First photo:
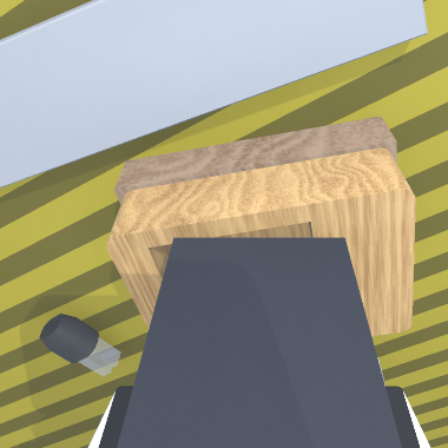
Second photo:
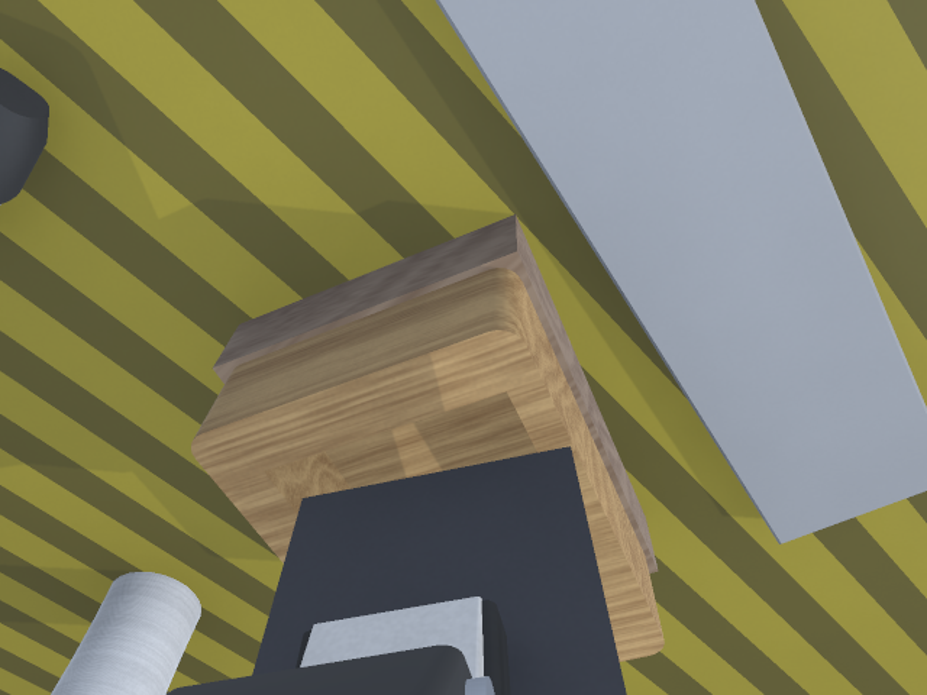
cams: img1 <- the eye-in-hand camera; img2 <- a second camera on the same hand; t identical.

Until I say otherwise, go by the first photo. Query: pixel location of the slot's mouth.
(244, 289)
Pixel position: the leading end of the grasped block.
(259, 296)
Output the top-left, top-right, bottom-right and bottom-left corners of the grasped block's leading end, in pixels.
(177, 237), (341, 237), (328, 346), (190, 346)
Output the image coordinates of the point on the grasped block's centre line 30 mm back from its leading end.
(259, 401)
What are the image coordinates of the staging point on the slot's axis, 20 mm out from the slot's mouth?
(245, 350)
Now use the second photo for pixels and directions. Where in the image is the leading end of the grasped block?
(466, 565)
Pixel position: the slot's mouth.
(437, 524)
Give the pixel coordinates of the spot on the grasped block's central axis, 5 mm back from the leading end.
(466, 588)
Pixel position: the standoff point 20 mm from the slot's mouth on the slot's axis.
(427, 621)
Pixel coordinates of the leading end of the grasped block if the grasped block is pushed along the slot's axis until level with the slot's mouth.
(467, 536)
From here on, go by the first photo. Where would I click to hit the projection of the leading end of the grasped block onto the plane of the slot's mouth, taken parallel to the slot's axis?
(258, 278)
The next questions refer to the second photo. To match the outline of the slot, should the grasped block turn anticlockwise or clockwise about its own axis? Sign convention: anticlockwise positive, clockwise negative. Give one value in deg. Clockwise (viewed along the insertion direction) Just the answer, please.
10
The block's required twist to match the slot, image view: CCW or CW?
CCW
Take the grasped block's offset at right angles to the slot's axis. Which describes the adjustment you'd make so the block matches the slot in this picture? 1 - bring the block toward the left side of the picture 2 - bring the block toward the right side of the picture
1
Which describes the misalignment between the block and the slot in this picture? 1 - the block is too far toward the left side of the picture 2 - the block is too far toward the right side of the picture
2
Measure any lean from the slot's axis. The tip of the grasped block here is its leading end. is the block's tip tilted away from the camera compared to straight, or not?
yes
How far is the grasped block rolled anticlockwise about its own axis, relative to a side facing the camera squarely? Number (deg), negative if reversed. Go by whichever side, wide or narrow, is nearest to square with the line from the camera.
13
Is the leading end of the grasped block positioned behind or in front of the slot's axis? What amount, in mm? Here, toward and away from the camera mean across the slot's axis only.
Behind, 3 mm
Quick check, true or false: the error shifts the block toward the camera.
False
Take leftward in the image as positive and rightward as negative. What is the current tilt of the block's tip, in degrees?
3°
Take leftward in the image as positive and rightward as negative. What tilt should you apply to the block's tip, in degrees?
-3°
